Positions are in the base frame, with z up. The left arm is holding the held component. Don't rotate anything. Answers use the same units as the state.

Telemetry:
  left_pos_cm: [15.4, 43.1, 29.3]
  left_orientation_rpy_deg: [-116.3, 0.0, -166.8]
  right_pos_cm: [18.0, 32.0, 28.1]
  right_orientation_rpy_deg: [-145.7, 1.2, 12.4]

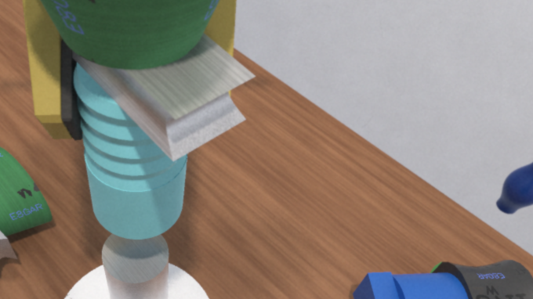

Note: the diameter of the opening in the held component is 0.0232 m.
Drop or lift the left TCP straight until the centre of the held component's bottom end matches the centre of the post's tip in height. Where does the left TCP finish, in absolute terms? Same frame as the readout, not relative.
[15.4, 43.1, 26.9]
